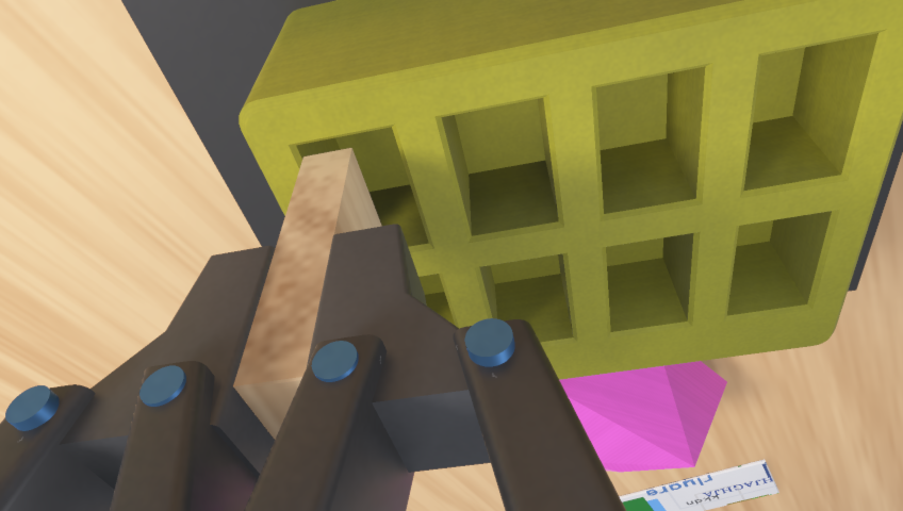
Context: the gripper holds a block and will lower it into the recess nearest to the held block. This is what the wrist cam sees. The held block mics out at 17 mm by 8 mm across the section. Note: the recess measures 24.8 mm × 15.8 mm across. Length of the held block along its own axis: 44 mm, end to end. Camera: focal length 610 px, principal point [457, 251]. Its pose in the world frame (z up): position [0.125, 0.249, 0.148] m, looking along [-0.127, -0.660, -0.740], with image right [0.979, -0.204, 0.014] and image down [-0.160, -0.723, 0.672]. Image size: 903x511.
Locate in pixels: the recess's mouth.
[366, 200]
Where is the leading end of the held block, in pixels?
[345, 193]
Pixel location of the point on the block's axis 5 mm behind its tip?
[341, 212]
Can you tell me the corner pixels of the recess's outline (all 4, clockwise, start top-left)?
[295, 148], [391, 129], [428, 246], [345, 259]
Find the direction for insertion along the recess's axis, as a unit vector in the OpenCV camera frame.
[-0.01, -0.67, 0.74]
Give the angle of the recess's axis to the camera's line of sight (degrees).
38
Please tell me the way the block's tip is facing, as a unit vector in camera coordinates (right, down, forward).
[-0.01, -0.67, 0.74]
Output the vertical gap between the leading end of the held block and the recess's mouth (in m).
0.0010
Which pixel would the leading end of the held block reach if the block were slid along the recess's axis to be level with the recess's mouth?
[346, 190]
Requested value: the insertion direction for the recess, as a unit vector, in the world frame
[0.00, 0.00, -1.00]
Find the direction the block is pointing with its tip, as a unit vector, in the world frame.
[0.00, 0.00, -1.00]
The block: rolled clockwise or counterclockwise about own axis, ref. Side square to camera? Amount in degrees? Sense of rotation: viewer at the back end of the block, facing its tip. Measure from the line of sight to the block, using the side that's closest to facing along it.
28° counterclockwise
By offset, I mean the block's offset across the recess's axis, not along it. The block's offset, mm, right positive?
-3.7 mm
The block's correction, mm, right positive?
3.7 mm
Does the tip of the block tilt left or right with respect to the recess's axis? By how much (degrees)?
0°
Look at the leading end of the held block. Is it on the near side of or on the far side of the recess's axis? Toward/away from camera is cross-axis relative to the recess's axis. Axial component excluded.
Near side
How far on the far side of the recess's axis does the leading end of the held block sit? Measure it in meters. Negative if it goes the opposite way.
-0.0014
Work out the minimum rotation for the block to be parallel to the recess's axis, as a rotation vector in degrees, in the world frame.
[0, 0, 0]
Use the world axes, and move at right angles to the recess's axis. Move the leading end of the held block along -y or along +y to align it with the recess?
-y
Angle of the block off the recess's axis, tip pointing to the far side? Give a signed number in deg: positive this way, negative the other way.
0
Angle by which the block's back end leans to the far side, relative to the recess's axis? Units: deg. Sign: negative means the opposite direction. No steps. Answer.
0
